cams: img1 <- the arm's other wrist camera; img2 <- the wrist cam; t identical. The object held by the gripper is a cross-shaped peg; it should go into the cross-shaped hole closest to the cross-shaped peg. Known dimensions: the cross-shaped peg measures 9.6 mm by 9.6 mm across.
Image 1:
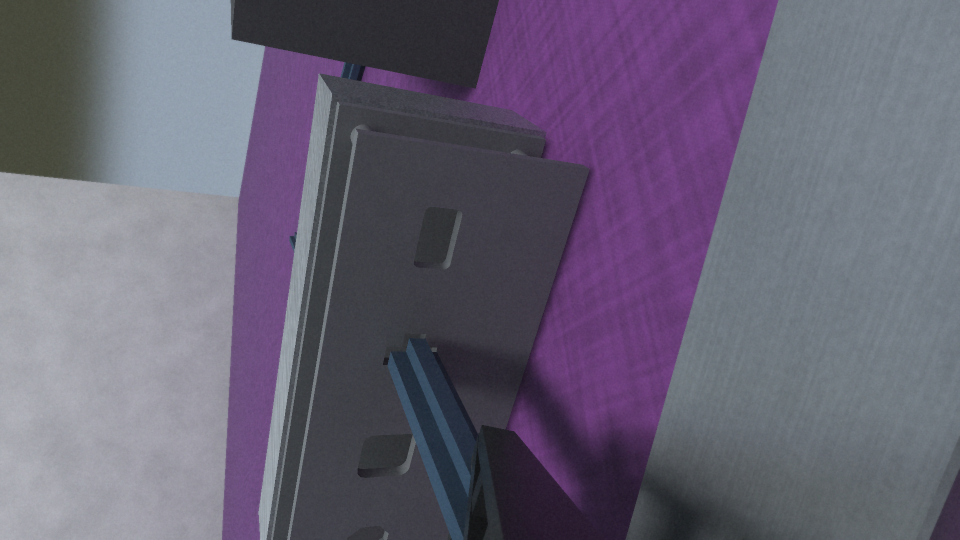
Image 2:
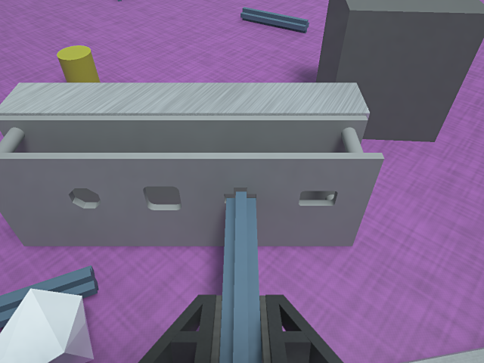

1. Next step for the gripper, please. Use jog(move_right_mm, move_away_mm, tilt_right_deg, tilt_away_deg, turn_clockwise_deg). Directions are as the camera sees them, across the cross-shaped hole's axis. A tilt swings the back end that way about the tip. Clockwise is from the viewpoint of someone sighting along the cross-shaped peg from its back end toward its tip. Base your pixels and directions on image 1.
jog(-0.2, 0.2, 0, 0, 0)
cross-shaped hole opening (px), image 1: [410, 356]
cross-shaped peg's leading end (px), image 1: [412, 358]
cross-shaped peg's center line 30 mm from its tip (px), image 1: [459, 466]
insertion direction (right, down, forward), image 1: [-0.34, -0.45, 0.82]
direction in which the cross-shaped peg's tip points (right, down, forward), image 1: [-0.34, -0.46, 0.82]
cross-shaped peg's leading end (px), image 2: [241, 201]
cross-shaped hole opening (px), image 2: [240, 198]
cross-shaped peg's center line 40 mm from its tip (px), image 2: [240, 319]
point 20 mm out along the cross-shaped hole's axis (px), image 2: [240, 248]
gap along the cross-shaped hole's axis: 1 mm
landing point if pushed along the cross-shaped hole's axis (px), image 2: [241, 198]
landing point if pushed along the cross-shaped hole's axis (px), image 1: [410, 355]
